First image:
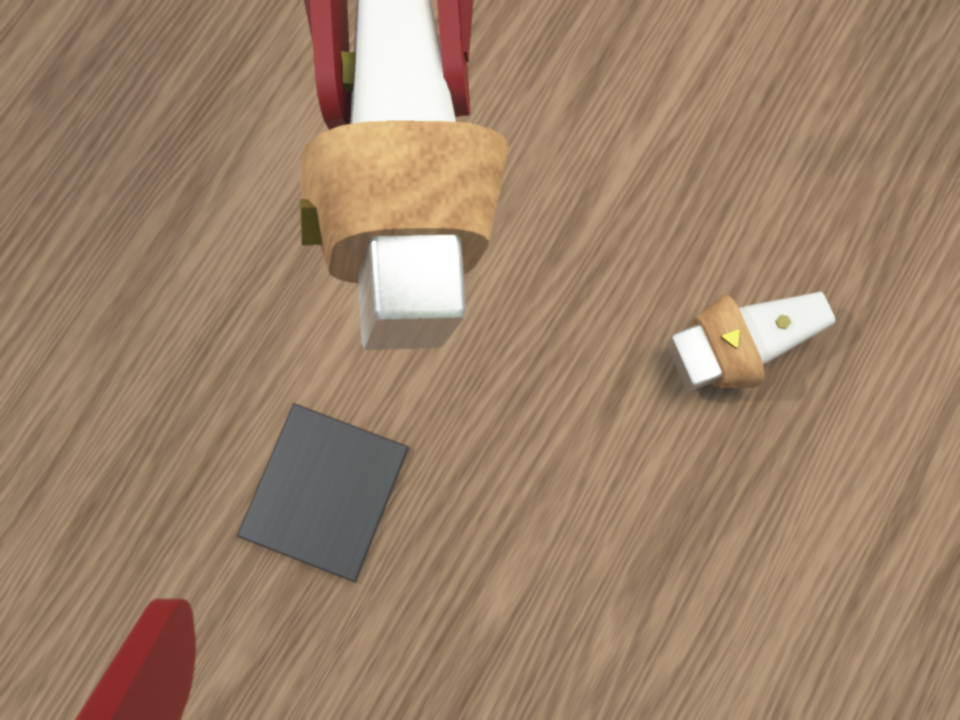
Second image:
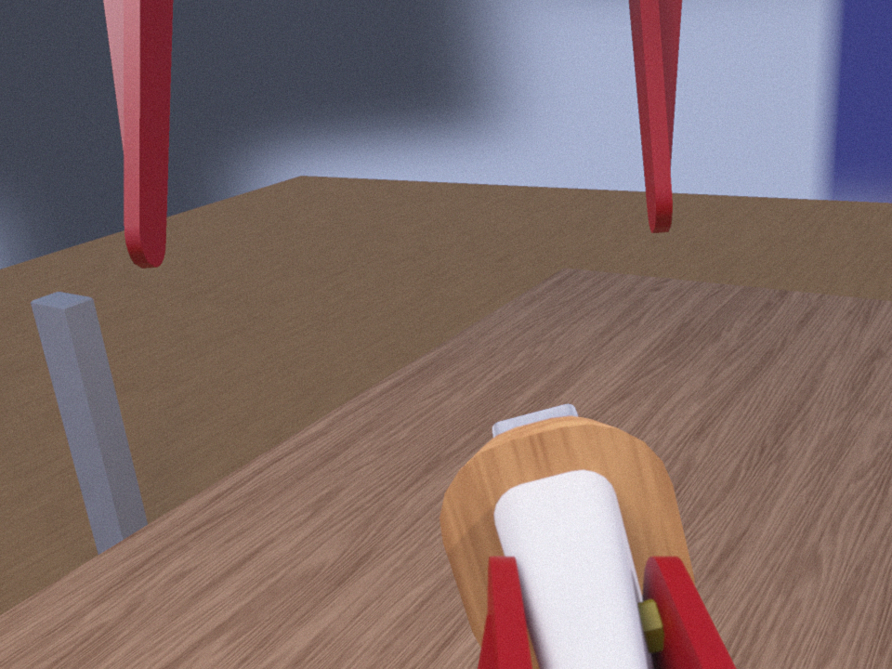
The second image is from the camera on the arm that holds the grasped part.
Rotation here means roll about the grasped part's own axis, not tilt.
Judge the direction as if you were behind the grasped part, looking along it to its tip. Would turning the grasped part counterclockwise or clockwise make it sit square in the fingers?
Clockwise

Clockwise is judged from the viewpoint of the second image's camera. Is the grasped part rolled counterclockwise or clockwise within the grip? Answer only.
Counterclockwise

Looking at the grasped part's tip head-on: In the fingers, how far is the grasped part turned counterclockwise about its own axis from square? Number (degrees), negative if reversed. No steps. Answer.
-16.1

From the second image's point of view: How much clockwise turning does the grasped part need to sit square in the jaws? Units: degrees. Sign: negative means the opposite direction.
16.1
